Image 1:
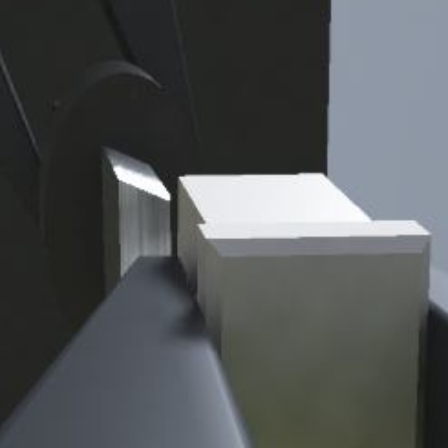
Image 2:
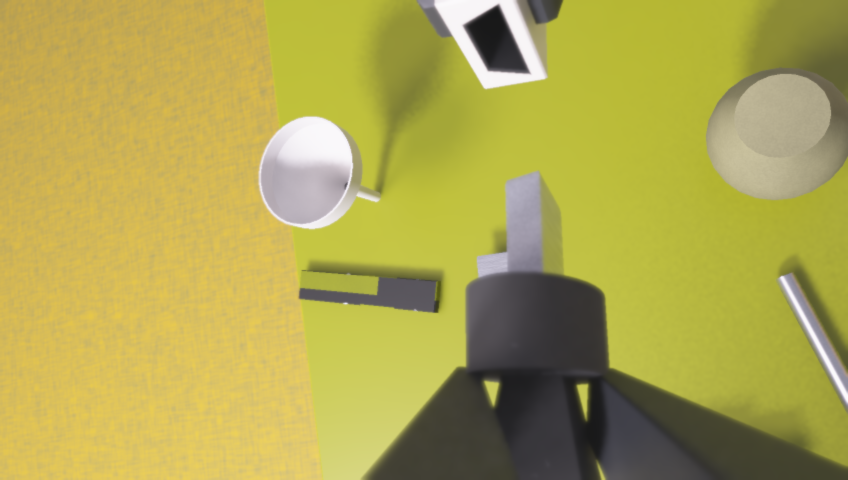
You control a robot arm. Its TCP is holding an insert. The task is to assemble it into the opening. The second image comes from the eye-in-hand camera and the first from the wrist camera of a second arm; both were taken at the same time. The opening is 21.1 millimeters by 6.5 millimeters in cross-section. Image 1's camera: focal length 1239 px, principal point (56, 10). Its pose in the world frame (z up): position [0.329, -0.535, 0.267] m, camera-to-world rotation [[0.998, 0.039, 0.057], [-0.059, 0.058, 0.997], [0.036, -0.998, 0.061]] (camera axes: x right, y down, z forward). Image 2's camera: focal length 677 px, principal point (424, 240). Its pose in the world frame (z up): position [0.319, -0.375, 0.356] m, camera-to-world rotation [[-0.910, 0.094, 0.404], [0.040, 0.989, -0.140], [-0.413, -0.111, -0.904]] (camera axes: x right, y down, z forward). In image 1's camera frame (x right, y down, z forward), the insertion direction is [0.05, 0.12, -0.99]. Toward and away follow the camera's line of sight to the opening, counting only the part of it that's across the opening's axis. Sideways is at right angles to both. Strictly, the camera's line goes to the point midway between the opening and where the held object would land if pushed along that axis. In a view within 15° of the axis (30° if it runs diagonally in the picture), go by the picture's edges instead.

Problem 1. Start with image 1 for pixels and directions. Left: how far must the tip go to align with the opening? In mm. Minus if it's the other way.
-6.3

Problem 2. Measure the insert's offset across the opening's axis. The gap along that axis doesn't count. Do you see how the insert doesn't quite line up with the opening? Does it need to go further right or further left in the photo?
It needs to go further right.

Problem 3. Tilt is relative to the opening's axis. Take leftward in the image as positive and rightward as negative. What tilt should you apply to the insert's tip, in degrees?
2°

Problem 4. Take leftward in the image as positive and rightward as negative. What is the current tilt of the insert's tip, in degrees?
-2°

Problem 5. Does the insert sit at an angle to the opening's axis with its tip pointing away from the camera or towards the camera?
Towards

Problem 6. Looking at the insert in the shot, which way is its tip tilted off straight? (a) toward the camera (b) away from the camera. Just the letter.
a

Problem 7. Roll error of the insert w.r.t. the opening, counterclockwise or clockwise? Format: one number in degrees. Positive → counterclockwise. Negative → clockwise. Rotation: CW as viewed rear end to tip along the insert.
-1

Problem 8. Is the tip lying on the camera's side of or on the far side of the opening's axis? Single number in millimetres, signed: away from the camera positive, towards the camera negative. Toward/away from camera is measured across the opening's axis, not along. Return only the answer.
0.5
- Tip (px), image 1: (145, 262)
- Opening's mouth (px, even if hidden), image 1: (246, 327)
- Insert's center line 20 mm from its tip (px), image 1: (124, 217)
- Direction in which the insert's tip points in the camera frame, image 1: [0.06, 0.08, -0.99]
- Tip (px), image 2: (533, 192)
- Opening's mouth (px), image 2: (495, 45)
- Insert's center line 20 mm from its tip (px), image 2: (537, 312)
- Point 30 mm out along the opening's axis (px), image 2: (495, 204)
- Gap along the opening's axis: 27.3 mm
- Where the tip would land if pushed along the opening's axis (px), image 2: (530, 49)
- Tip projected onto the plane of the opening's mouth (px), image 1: (183, 361)

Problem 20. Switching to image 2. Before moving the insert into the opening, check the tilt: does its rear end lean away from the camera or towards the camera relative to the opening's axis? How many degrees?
2° away

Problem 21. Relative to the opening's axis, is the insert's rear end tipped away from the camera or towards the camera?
Away

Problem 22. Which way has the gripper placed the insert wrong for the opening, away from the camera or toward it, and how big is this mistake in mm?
Away from the camera, 1.6 mm.

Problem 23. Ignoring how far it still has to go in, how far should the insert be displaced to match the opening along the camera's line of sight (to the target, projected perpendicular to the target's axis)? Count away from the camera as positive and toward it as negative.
-1.6 mm
